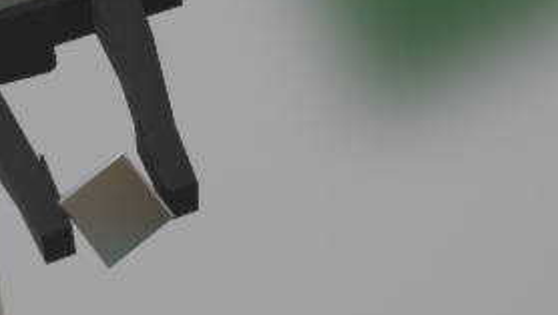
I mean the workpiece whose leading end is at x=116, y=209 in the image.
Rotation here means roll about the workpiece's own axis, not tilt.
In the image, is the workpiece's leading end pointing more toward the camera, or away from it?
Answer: toward
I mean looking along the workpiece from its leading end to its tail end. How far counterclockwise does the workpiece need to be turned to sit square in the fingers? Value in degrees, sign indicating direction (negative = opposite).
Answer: -19.9
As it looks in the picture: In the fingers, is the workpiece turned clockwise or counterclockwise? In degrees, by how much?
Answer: counterclockwise, 19.9°
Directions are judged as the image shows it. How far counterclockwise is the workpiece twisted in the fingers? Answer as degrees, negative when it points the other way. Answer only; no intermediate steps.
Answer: 19.9
